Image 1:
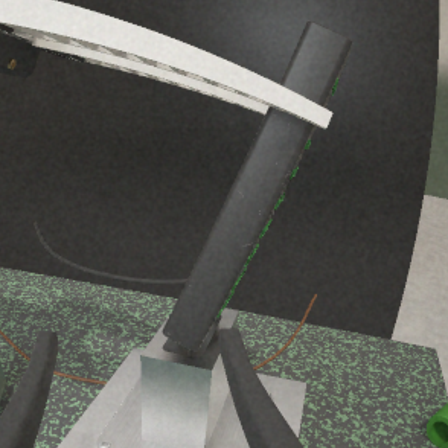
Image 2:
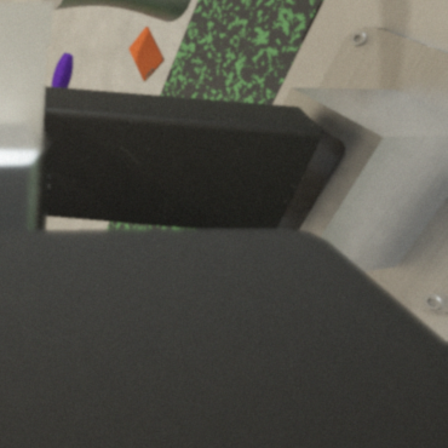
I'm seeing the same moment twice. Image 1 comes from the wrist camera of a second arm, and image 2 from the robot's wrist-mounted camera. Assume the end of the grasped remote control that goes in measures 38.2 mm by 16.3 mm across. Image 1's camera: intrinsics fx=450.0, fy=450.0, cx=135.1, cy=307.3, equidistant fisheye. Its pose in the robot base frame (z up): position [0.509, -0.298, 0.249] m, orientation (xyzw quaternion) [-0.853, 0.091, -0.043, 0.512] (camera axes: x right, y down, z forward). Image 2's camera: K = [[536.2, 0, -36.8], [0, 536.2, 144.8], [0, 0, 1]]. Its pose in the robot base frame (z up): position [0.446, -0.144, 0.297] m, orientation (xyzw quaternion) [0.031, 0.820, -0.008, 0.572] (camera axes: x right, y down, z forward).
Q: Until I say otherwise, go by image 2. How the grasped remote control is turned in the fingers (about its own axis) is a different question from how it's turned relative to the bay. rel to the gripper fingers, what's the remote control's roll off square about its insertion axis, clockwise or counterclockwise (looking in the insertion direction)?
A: clockwise

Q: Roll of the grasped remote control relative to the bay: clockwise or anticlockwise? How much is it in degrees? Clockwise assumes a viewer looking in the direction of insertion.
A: 1° clockwise

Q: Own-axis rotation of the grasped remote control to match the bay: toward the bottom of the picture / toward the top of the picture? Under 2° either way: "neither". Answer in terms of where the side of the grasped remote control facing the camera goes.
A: neither

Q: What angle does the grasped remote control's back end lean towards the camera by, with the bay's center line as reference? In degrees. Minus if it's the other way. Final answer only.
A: -20

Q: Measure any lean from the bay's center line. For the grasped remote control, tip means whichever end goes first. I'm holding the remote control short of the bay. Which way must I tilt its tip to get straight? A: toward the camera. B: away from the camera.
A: B

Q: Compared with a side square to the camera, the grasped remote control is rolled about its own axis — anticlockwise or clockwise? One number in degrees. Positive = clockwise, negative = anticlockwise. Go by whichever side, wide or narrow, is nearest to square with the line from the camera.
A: 32

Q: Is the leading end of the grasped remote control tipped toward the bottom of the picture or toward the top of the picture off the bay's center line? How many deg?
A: 8° down

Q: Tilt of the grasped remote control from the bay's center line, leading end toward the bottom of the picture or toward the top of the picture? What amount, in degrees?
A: 8° down

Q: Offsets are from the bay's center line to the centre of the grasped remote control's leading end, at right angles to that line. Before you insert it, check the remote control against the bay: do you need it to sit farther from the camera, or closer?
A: Farther

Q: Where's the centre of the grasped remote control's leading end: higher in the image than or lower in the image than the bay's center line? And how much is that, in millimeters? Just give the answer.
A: 4 mm higher

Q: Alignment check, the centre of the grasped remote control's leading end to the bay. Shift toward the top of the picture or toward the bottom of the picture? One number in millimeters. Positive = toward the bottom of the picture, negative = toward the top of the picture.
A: 4

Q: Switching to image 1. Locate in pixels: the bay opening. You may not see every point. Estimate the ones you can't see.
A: (194, 331)

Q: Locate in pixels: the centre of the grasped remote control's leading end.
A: (191, 325)

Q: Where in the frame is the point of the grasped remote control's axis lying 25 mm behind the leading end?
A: (216, 277)

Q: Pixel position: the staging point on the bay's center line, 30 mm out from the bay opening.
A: (196, 269)

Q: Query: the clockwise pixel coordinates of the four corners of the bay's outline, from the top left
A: (188, 308), (223, 314), (201, 358), (160, 350)

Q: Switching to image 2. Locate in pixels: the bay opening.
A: (291, 185)

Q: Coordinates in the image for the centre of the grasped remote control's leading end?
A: (285, 172)

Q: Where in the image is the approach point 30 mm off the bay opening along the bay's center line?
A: (216, 190)

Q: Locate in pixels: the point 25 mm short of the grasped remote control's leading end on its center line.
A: (201, 165)

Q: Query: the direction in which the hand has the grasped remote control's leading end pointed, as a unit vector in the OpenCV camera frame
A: [1.00, 0.08, -0.02]

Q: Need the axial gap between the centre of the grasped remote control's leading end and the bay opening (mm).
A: 6

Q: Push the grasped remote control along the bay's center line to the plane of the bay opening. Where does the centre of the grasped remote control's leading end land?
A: (298, 171)

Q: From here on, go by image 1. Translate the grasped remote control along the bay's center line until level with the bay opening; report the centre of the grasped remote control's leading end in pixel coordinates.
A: (190, 336)
